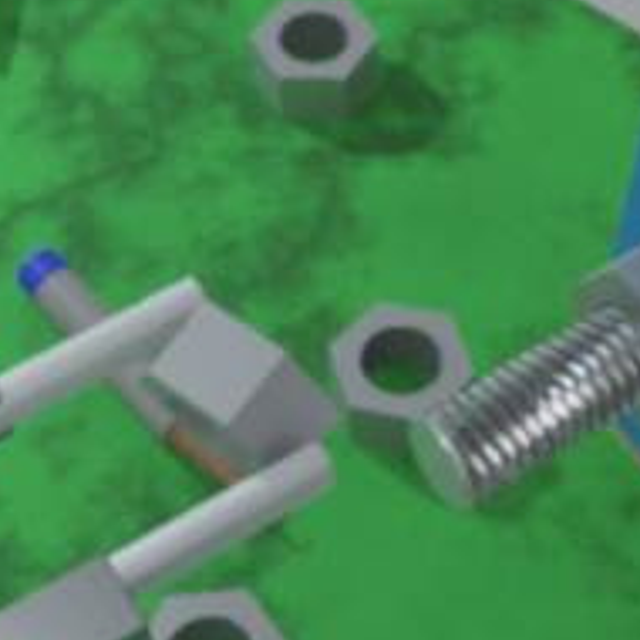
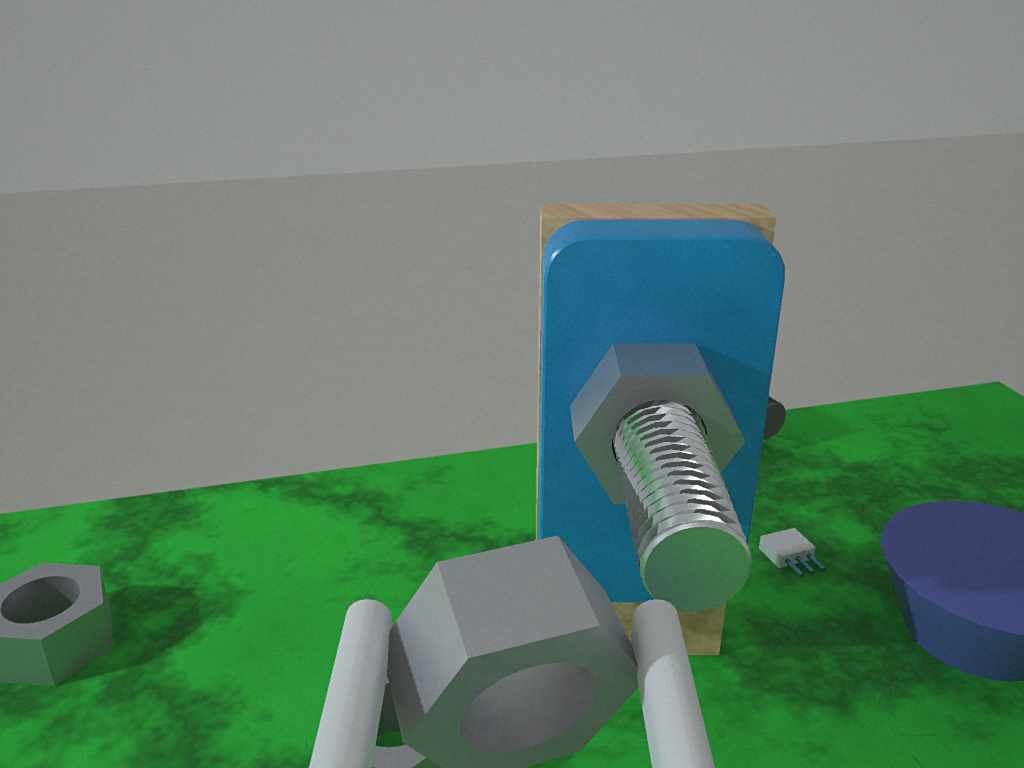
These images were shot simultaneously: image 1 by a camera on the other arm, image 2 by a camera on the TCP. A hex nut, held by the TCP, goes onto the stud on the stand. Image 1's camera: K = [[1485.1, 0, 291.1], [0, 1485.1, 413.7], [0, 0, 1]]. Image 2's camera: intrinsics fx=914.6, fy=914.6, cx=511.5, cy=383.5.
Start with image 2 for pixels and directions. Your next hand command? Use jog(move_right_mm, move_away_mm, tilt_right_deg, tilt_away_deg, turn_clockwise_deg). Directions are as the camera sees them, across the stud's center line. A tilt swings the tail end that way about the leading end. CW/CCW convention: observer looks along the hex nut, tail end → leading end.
jog(40.6, 9.3, -16, -15, 0)
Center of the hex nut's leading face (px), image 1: (265, 363)
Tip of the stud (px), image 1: (437, 465)
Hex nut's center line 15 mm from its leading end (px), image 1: (224, 414)
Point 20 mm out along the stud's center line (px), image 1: (360, 510)
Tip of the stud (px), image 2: (696, 569)
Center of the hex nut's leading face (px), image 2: (495, 615)
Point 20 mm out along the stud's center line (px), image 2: (716, 636)
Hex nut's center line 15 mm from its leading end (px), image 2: (520, 682)
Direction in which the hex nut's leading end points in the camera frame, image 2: [-0.30, -0.60, 0.74]
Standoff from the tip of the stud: 17.9 mm
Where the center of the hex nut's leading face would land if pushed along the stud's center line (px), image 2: (496, 557)
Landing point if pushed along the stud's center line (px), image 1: (332, 326)

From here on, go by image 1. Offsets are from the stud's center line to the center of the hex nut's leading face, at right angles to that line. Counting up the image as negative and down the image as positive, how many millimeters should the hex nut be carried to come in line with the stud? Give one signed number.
+38.4 mm

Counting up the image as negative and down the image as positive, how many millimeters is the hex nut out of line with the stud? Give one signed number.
-38.4 mm
